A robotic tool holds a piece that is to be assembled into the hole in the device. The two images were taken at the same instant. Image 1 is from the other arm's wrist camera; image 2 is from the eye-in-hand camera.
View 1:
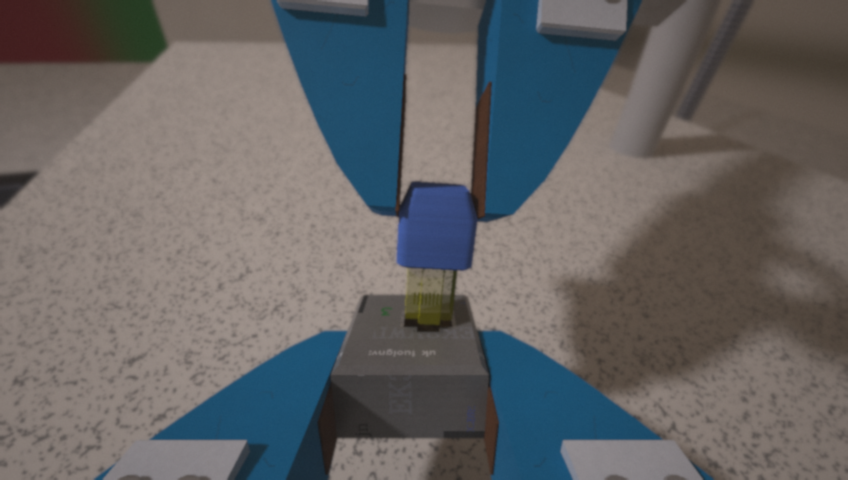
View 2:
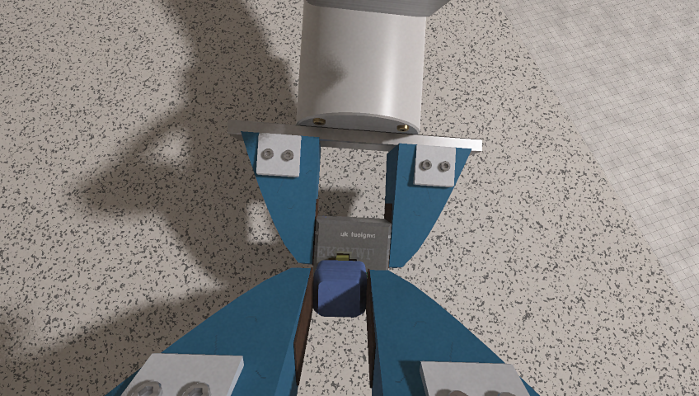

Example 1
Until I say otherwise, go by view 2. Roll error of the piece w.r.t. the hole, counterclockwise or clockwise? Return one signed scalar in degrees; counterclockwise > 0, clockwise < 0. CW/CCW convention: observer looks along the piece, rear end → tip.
2.2
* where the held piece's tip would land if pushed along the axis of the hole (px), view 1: x=427, y=319
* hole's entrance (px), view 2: x=342, y=266
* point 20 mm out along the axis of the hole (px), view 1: x=428, y=245
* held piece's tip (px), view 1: x=427, y=313
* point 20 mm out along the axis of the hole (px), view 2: x=344, y=283
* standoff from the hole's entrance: 1.8 mm
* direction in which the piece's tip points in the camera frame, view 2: [0.01, -0.05, 1.00]
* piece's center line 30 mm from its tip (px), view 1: x=438, y=196
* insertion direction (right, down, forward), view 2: [-0.07, -0.05, 1.00]
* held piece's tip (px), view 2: x=342, y=268
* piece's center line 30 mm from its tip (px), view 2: x=339, y=296
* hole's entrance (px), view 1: x=427, y=319
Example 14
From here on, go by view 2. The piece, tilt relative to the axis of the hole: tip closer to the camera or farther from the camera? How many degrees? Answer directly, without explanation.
farther, 0.9 degrees
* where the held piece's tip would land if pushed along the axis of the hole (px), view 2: x=342, y=266
